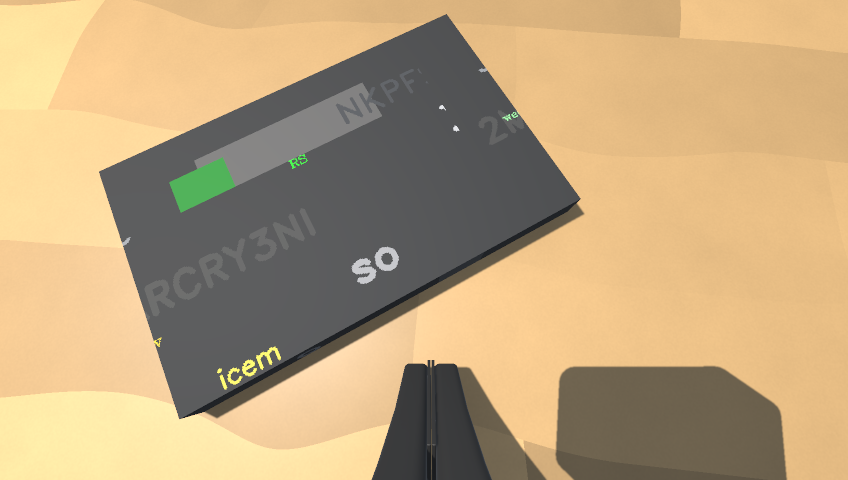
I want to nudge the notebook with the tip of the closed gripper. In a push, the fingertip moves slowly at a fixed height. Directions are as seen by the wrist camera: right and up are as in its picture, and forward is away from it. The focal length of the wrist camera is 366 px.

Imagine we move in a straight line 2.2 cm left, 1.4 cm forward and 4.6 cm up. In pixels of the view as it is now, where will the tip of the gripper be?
[364, 229]

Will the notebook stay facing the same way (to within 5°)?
Yes.
